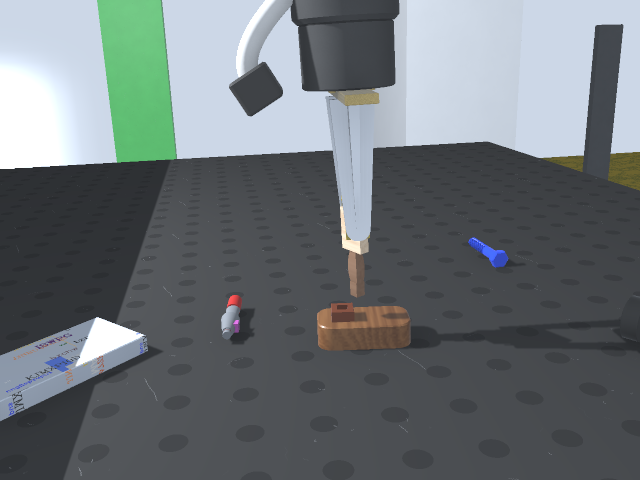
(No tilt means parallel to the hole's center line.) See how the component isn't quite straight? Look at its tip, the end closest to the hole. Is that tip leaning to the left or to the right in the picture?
Right
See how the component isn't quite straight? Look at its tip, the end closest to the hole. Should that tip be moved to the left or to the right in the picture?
Left
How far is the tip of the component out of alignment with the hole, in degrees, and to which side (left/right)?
2 degrees, right
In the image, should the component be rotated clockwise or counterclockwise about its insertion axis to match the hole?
clockwise
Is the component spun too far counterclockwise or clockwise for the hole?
Counterclockwise
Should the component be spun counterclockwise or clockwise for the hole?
Clockwise
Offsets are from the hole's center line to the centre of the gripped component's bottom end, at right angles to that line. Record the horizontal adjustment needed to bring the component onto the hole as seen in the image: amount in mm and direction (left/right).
11 mm left
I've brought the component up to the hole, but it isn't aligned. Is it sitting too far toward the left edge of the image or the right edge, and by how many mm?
The right edge, 11 mm
